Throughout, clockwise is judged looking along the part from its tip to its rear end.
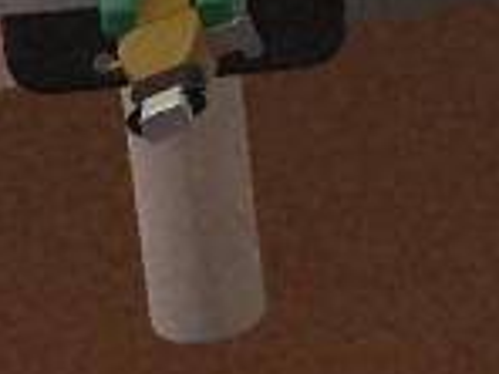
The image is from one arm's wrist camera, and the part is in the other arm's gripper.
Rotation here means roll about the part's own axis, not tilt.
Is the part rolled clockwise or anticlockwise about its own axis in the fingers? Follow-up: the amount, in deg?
16.7° anticlockwise
